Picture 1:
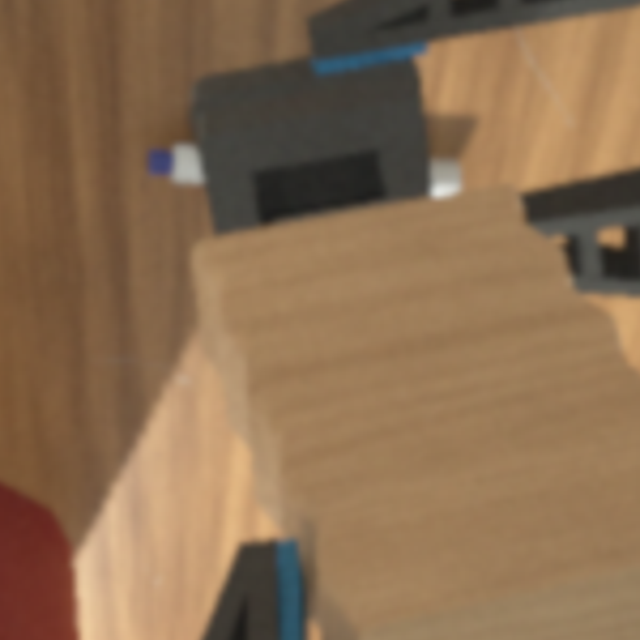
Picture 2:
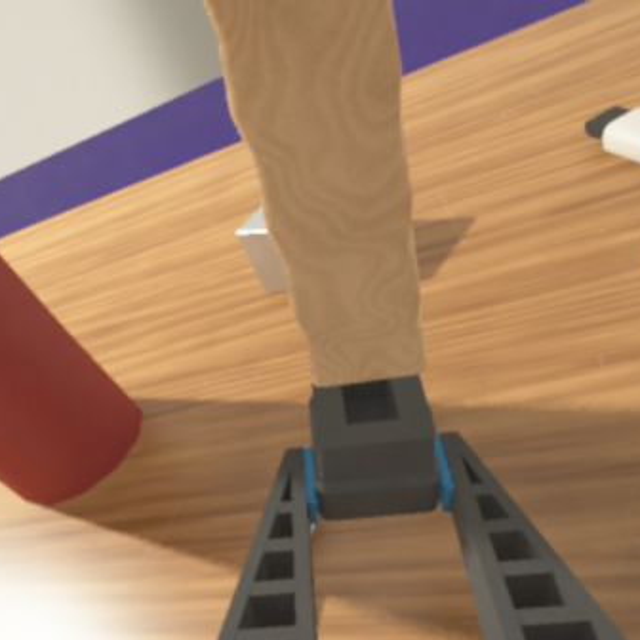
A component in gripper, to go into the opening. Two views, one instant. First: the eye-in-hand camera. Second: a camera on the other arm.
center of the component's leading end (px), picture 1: [339, 239]
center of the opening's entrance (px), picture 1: [320, 195]
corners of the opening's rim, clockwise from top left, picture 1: [249, 171], [380, 148], [389, 218], [262, 240]
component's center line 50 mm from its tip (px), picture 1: [453, 452]
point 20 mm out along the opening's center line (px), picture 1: [329, 252]
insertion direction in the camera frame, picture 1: [-0.03, -0.61, 0.79]
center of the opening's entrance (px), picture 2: [367, 393]
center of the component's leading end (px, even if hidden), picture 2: [370, 328]
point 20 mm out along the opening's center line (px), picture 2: [364, 318]
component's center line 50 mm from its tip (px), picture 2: [325, 79]
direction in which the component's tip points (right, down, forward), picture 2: [0.26, 0.56, 0.78]
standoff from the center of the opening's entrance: 18 mm
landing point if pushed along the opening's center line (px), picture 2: [372, 397]
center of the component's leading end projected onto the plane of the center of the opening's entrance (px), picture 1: [330, 188]
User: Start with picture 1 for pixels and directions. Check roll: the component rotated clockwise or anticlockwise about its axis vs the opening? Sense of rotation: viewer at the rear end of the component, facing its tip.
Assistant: clockwise
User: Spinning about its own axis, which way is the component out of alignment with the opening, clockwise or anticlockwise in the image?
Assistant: It's out clockwise.
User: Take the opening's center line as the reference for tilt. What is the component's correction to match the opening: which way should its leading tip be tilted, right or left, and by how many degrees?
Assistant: Right, 10 degrees
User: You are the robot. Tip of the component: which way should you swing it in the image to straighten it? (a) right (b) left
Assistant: a
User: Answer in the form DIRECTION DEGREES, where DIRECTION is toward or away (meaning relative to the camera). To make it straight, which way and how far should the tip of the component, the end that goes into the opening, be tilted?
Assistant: away 7
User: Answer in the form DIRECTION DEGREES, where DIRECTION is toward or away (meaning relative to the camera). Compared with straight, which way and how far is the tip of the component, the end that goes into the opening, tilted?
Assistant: toward 7
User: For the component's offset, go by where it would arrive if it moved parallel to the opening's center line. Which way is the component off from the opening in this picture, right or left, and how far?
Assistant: Right, 2 mm
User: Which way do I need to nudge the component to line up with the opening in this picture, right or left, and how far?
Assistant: Left, 2 mm
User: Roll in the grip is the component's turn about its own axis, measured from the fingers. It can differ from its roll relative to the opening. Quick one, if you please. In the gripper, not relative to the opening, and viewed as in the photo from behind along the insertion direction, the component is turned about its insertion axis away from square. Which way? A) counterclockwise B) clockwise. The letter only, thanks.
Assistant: B
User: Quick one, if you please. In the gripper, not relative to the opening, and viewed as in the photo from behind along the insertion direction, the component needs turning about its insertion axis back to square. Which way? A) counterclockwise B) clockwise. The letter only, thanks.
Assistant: A
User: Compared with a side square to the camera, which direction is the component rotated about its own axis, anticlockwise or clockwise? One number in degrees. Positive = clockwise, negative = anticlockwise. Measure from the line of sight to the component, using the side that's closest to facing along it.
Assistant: 23
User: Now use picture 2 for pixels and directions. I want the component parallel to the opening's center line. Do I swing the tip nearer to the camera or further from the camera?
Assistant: nearer
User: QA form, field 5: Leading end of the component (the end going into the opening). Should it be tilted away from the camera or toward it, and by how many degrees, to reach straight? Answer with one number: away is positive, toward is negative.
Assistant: -11°
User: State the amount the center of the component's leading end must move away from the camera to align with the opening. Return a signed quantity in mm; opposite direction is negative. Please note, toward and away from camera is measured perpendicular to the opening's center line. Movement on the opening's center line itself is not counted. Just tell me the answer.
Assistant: 2
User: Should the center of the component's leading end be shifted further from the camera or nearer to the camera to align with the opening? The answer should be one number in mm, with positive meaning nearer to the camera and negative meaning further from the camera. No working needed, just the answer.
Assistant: -2
